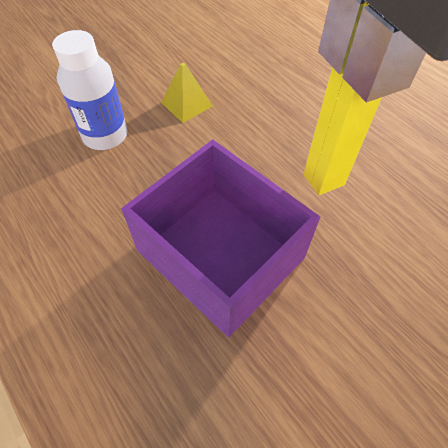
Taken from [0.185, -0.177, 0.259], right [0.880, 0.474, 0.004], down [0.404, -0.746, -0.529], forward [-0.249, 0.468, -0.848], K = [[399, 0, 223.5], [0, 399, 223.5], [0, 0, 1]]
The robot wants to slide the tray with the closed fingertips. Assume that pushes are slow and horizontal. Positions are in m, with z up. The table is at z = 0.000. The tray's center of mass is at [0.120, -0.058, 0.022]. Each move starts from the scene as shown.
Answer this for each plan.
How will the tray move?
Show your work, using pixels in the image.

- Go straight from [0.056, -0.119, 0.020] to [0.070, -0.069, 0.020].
Center of mass: [220, 239]
Path: [90, 271] to [151, 222]
Looking along the push, its line passes 0.045 m left of the center of mass.
Pushing on the left turns it clockwise.
Answer: It slides, and turns clockwise by about 20° (seen from above).

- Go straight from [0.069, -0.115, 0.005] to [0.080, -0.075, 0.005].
Center of mass: [220, 239]
Path: [117, 284] to [162, 246]
Looking along the push, its line passes 0.033 m left of the center of mass.
Pushing on the left turns it clockwise.
Answer: It slides, and turns clockwise by about 15° (seen from above).

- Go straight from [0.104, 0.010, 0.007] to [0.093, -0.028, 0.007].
Center of mass: [220, 239]
Path: [244, 175] to [209, 204]
Looking along the push, its line passes 0.033 m right of the center of mass.
Pushing on the right turns it counterclockwise.
Answer: It slides, and turns counterclockwise by about 20° (seen from above).

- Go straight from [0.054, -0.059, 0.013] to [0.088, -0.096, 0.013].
Center of mass: [220, 239]
Path: [142, 209] to [153, 269]
Looking along the push, its line passes 0.049 m right of the center of mass.
Pushing on the right turns it counterclockwise.
Answer: It slides, and turns counterclockwise by about 30° (seen from above).

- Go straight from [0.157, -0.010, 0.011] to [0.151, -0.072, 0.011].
Center of mass: [220, 239]
Path: [296, 217] to [251, 282]
Looking along the push, its line passes 0.033 m left of the center of mass.
Pushing on the left turns it clockwise.
Answer: It slides, and turns clockwise by about 40° (seen from above).

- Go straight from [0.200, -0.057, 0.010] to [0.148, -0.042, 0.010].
Center of mass: [220, 239]
Path: [329, 297] to [266, 246]
Looking along the push, its line passes 0.023 m right of the center of mass.
Pushing on the right turns it counterclockwise.
Answer: It slides, and turns counterclockwise by about 15° (seen from above).
